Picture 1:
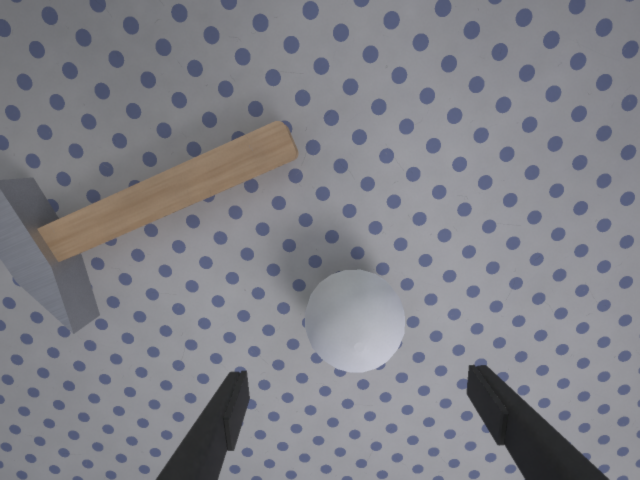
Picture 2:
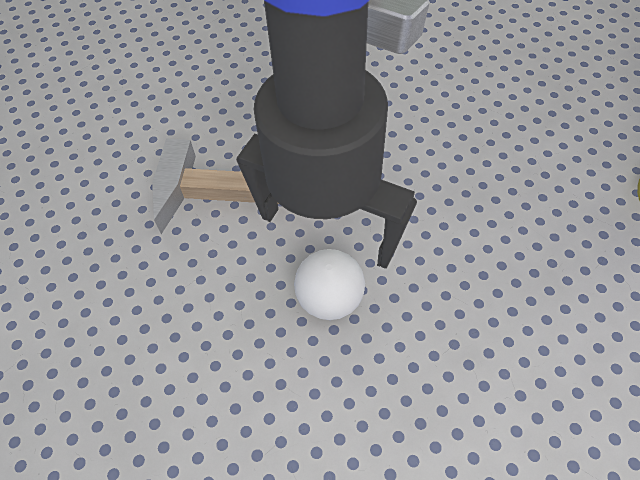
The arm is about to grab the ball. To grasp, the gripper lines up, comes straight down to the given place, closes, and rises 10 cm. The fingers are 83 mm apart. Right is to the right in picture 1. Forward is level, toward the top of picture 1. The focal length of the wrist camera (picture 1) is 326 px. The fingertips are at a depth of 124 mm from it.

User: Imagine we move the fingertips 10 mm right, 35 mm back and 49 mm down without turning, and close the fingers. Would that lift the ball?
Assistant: No

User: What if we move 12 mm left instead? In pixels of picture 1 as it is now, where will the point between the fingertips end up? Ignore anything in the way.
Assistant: [325, 381]

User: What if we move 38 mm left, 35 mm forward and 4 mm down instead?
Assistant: [256, 291]

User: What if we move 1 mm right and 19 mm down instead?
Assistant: [355, 352]

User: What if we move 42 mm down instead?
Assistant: [348, 325]

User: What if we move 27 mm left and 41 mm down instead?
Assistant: [295, 326]

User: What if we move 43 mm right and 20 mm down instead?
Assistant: [451, 351]

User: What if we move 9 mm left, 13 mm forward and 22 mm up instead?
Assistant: [336, 391]
